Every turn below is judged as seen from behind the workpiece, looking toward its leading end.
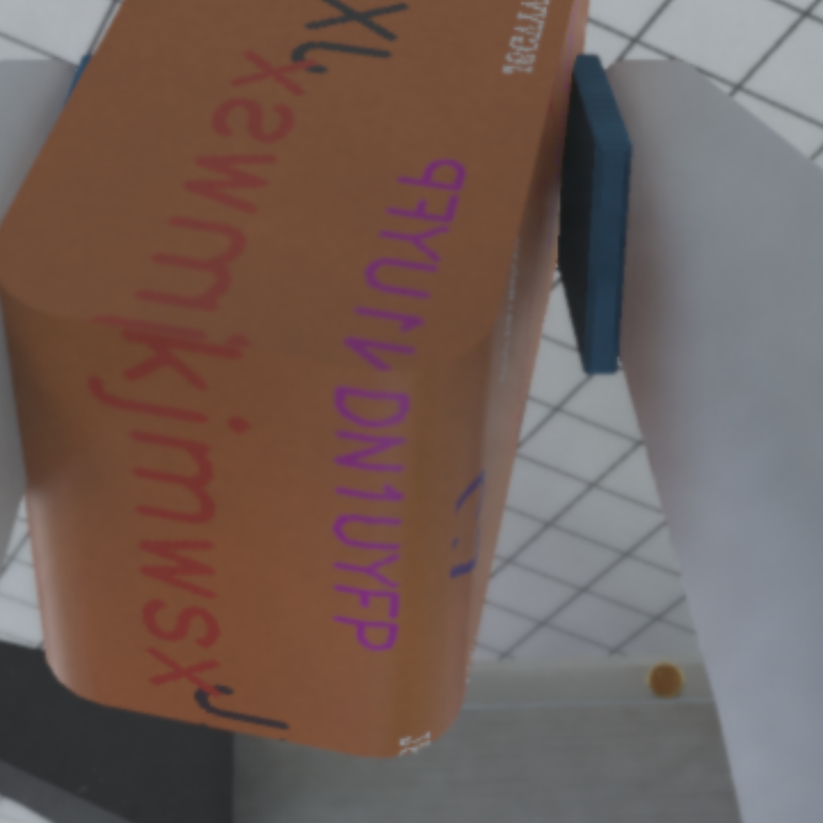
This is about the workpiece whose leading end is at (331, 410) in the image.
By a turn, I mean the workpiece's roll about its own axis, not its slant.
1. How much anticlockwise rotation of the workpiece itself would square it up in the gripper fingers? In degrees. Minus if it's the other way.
13
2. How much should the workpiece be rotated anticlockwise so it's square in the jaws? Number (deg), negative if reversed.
13
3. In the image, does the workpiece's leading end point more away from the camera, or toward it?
Away
